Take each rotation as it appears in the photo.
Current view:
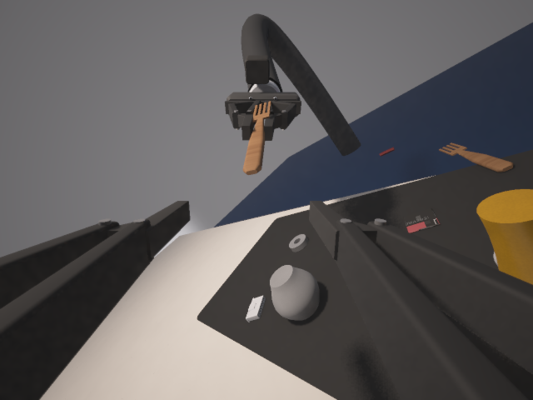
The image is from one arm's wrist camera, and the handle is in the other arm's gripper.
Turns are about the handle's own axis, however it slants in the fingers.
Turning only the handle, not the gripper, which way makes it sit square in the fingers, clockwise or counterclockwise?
Clockwise

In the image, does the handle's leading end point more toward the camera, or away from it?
Toward
